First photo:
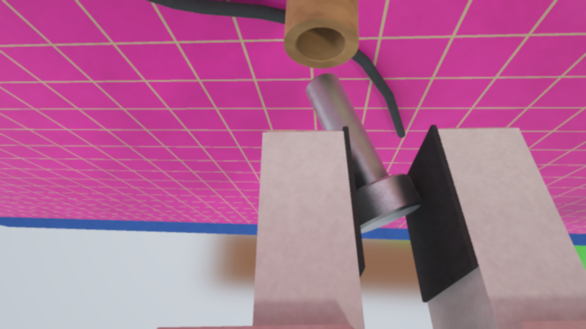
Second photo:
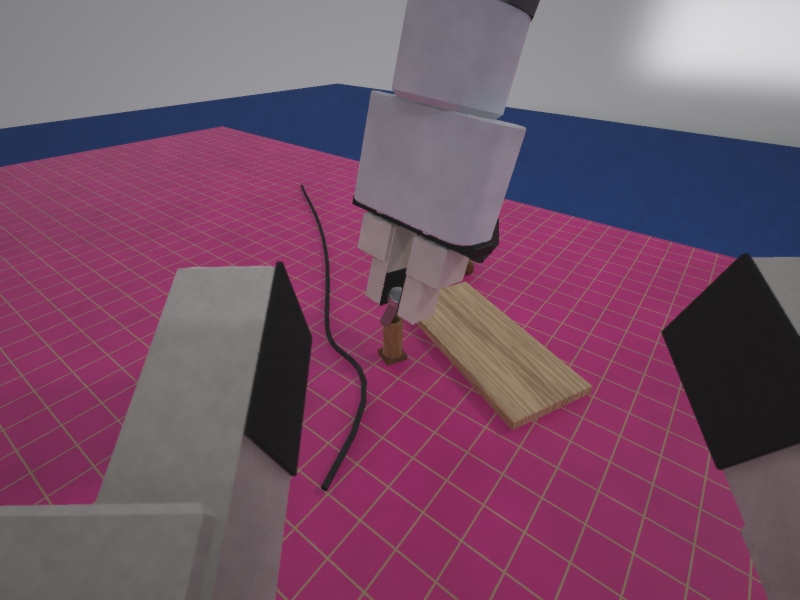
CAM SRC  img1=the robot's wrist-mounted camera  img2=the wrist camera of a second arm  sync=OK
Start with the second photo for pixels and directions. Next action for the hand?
Tilt the gripped peg's tail end 17.8° to the left and 16.2° further from the camera, pivoting on its tip. Move the gripped peg 5.6 mm to the right and 6.8 mm further from the camera. Then push it straight in.

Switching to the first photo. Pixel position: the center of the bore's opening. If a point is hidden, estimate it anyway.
(320, 45)

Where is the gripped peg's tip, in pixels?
(320, 82)

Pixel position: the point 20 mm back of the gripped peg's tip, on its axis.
(361, 166)

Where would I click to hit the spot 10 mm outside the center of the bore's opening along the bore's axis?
(319, 92)

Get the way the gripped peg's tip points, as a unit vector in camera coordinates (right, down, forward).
[-0.36, -0.87, 0.35]

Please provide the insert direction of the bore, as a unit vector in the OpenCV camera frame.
[0.04, -0.93, 0.36]

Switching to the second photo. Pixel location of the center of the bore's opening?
(392, 319)

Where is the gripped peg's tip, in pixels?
(384, 322)

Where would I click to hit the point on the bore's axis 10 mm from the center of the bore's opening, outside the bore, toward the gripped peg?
(393, 307)

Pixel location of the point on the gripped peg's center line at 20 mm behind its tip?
(394, 305)

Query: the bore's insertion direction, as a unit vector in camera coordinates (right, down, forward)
[-0.02, 0.83, 0.56]

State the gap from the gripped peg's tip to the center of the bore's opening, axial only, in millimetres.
2.2

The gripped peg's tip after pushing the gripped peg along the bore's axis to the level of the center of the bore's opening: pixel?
(384, 325)

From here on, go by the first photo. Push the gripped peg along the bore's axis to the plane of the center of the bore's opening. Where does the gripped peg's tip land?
(320, 73)

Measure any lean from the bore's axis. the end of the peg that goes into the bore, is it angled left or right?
left

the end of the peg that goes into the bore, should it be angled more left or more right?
right
